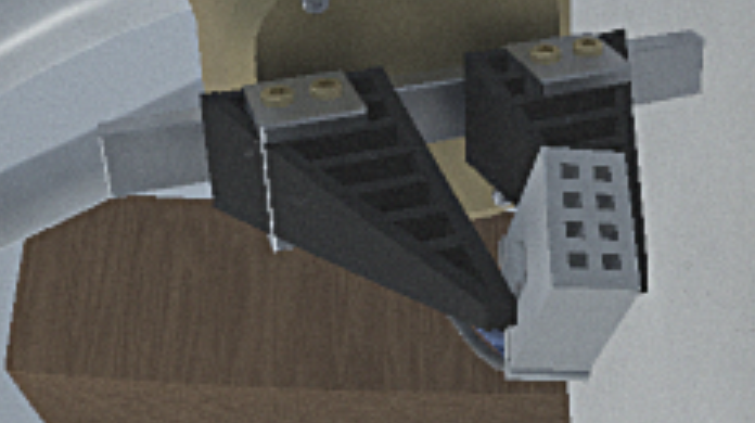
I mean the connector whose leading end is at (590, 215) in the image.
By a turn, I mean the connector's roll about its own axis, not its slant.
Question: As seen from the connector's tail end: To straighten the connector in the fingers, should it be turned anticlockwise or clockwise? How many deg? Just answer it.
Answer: 17 degrees clockwise
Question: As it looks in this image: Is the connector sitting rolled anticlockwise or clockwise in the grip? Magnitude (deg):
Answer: 17 degrees clockwise
